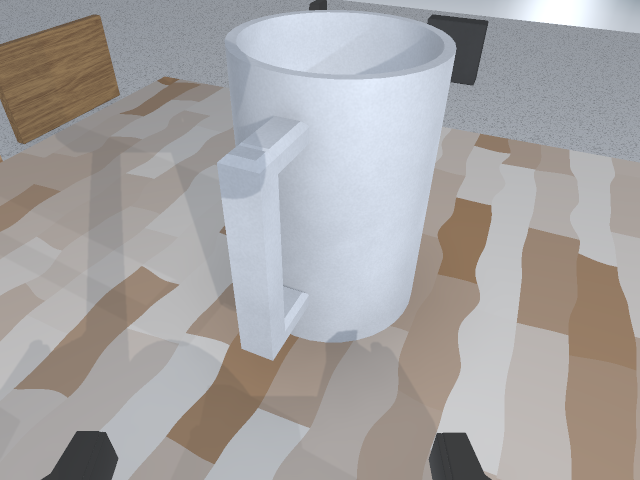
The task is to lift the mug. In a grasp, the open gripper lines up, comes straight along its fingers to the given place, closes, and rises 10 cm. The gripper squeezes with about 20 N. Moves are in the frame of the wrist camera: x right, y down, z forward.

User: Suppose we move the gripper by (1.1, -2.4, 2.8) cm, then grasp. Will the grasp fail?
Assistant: Yes.
